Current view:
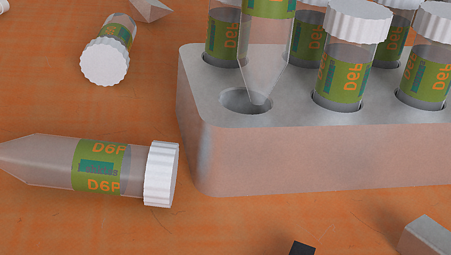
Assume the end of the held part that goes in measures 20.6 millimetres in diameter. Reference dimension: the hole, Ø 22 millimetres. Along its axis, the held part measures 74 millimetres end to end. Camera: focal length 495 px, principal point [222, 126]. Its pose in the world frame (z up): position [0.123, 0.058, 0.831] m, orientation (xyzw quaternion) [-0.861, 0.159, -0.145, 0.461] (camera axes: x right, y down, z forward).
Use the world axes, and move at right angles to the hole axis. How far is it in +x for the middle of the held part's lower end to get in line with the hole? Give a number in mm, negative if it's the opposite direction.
-2.2
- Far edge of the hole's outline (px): [247, 88]
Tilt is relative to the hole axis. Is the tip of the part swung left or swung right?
It's swung right.
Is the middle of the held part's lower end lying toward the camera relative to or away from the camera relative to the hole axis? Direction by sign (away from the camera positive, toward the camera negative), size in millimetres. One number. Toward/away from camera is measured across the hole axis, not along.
-4.0
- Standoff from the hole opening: 1.6 mm
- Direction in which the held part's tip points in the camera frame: [-0.08, 0.92, 0.38]
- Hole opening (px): [245, 100]
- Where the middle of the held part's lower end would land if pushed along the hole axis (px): [256, 106]
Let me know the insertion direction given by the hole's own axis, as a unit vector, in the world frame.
[0.00, 0.00, -1.00]
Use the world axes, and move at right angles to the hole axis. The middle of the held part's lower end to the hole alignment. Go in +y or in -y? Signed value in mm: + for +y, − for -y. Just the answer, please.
+6.0
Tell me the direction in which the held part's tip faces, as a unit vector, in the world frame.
[-0.05, -0.16, -0.99]
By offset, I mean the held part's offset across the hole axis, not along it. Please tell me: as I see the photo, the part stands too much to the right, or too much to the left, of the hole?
Too much to the right
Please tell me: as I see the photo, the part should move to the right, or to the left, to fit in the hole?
To the left
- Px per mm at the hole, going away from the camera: 1.1
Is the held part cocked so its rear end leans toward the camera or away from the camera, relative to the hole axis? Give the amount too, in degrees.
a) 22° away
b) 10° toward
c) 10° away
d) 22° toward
c
